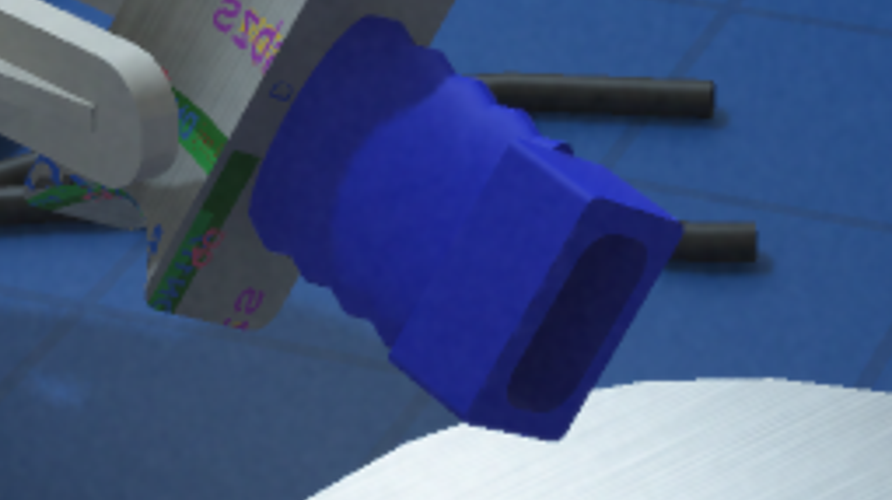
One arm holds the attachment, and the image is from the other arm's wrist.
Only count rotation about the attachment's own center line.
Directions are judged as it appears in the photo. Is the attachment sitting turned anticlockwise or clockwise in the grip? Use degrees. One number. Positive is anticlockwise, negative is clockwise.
-28
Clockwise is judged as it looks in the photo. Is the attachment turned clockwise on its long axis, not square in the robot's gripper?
Yes
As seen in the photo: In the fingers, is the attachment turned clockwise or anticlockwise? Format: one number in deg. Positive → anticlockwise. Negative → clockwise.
-28
